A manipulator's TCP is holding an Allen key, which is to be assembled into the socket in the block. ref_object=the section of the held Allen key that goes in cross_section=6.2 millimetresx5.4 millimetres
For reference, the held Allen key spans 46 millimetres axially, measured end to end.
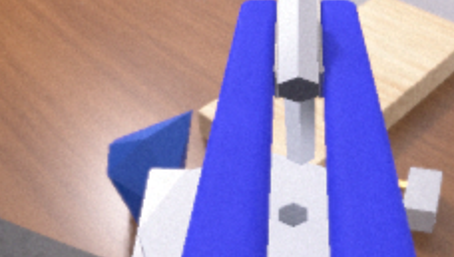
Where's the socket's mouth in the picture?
(293, 214)

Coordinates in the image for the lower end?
(300, 152)

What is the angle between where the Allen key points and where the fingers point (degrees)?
72 deg

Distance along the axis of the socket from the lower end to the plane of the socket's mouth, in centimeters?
1.47 cm

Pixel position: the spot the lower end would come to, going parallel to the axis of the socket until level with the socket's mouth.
(300, 204)

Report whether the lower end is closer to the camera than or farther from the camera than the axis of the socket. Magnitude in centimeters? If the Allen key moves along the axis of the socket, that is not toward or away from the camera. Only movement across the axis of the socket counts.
Farther, 0.27 cm

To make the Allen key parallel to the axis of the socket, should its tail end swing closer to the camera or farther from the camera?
Farther

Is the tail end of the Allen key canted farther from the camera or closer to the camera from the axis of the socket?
Closer

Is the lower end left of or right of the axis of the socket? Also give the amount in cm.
Right, 0.15 cm

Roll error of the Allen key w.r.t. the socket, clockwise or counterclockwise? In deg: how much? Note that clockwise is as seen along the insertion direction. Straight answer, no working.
0 deg

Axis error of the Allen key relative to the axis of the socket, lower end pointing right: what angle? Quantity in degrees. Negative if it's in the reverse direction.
+1
